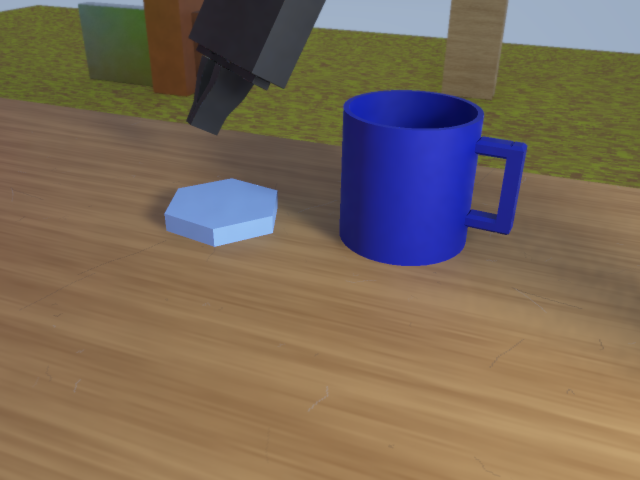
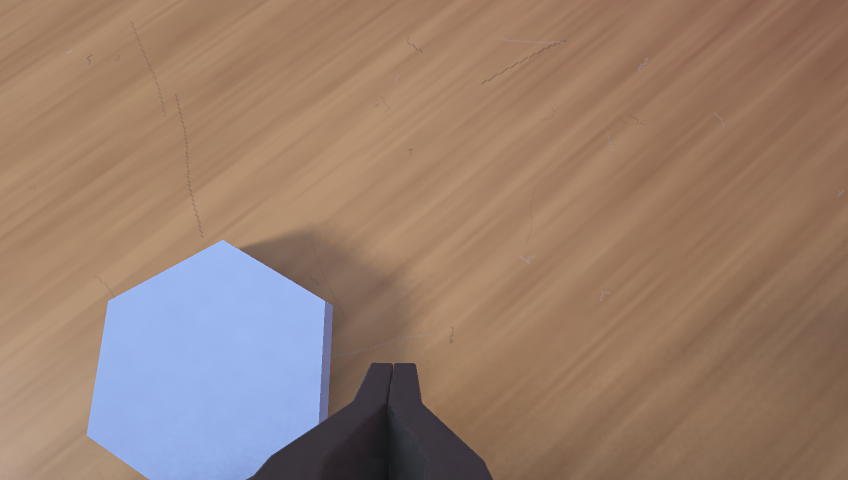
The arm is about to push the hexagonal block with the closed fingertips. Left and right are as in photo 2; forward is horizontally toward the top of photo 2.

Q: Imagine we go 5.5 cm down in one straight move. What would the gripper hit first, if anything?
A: The table
